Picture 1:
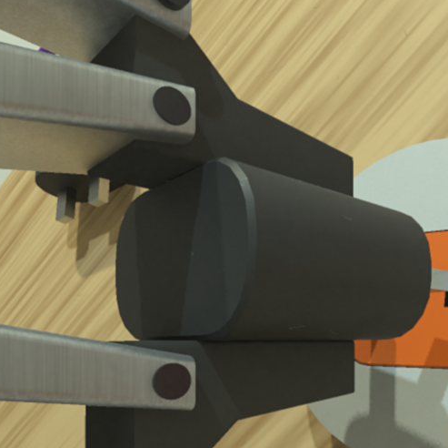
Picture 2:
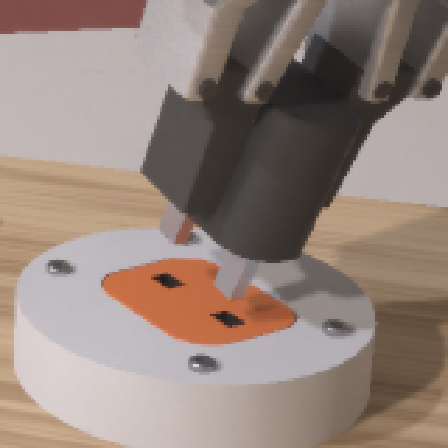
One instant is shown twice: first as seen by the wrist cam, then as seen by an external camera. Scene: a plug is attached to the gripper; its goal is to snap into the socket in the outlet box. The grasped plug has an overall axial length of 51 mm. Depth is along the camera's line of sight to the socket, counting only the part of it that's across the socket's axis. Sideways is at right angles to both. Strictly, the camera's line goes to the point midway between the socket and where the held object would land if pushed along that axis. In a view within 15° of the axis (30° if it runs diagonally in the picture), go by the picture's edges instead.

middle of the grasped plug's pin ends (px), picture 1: (400, 287)
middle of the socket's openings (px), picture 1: (416, 298)
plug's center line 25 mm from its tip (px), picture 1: (311, 276)
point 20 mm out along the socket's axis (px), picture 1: (374, 272)
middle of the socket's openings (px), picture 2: (197, 299)
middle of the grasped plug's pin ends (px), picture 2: (199, 265)
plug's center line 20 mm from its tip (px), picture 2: (230, 193)
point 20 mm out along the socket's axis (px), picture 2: (202, 221)
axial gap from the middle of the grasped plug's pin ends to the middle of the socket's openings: 8.9 mm
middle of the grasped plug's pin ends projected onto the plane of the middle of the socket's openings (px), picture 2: (196, 299)
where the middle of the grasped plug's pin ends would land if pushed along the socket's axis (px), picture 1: (416, 297)
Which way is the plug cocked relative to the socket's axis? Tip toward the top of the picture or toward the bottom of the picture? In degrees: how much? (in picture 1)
up, 16°
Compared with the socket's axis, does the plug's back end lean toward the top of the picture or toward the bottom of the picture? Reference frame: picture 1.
down
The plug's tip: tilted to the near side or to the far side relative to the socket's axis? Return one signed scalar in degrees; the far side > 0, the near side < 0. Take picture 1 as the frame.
-6
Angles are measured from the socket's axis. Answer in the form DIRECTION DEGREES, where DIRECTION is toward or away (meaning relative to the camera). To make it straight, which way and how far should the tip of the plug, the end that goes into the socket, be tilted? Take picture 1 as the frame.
away 6
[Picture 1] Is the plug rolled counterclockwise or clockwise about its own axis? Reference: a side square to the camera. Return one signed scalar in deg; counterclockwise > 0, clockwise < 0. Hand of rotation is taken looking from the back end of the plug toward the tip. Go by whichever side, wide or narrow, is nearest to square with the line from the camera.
+10
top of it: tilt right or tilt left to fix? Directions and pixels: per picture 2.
left
